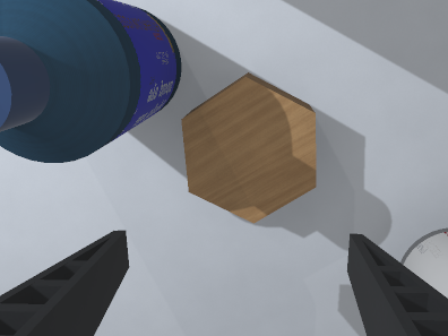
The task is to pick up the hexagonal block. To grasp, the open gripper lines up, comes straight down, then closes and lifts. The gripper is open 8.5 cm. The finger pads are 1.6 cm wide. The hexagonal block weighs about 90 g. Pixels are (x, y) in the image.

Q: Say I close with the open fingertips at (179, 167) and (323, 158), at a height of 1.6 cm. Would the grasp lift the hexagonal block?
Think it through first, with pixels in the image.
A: Way in: clear.
The fingers overlap it by 1.8 cm from their tips.
Width at the pads: 7.1 cm
Once gripped, the pads press on it head-on.
Weight: about 90 g
Center of mass: (251, 146), 1.0 cm horizontally from the middle of where it's gripped
The pads can hold that.
Answer: Yes.
